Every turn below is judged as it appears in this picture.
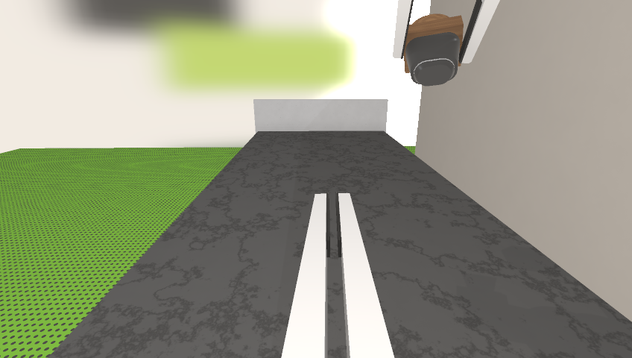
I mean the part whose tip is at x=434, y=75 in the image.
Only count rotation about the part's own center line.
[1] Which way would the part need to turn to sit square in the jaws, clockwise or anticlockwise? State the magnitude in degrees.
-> Clockwise, 13.7°
